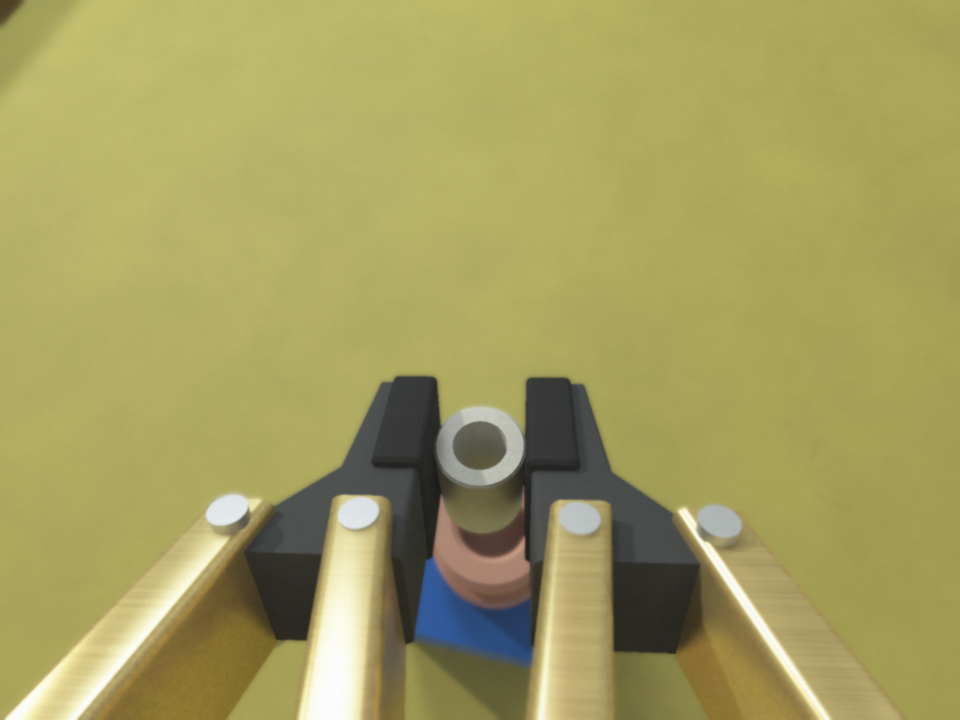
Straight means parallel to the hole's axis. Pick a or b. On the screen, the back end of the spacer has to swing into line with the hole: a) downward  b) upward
a
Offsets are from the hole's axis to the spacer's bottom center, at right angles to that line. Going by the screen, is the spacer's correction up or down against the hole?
The correction is up on the screen.
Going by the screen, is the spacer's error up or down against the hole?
The error is down on the screen.
